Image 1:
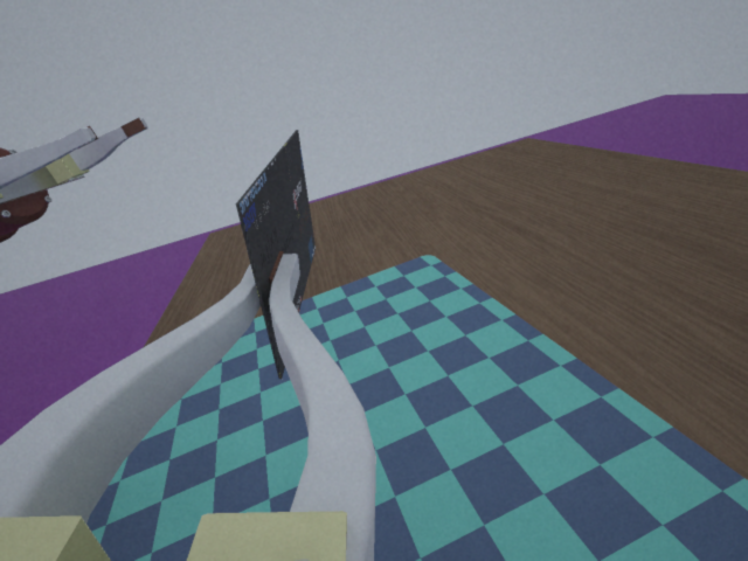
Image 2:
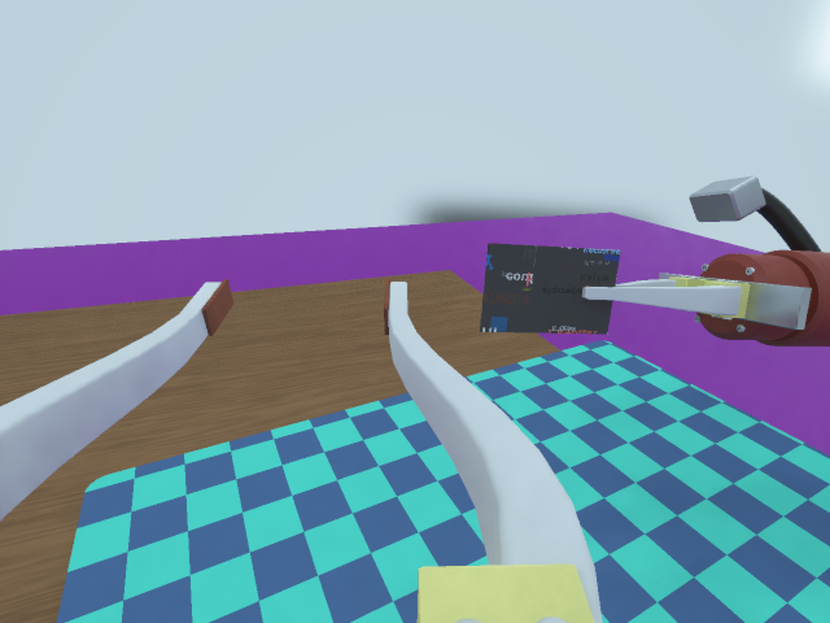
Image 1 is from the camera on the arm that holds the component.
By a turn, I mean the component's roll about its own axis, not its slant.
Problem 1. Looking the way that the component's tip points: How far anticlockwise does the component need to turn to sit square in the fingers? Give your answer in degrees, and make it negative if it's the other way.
-4
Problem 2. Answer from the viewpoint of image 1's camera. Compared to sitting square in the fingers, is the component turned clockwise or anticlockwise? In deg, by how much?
4 degrees anticlockwise
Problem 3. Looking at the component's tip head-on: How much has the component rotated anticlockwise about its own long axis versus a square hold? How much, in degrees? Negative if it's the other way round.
-4
